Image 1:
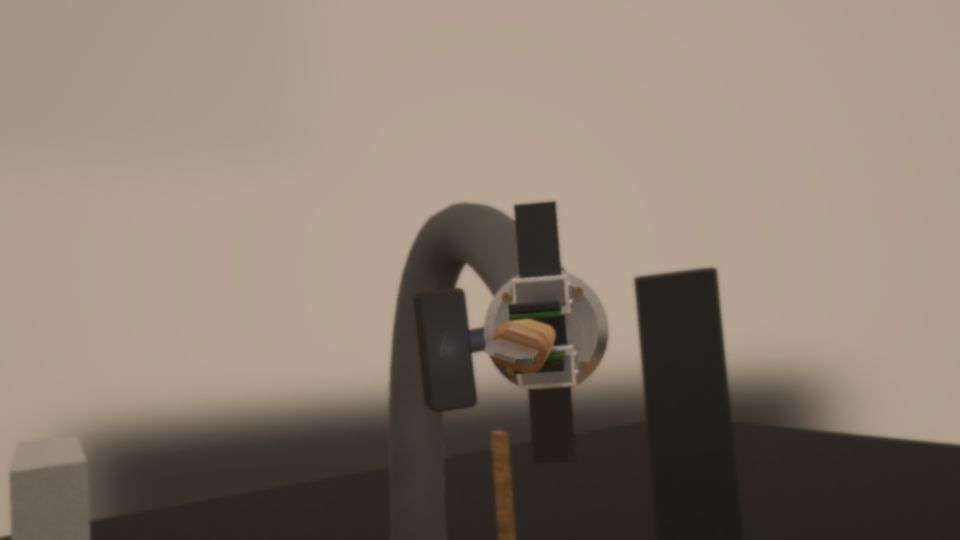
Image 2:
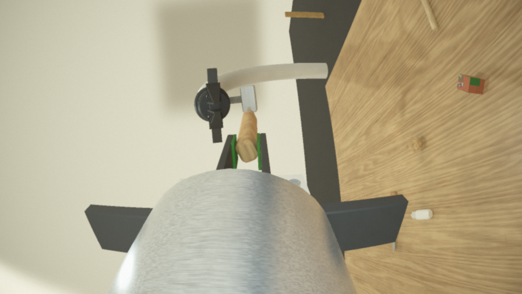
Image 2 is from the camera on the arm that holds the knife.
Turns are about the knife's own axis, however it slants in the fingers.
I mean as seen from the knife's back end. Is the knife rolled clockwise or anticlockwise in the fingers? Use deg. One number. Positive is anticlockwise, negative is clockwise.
22
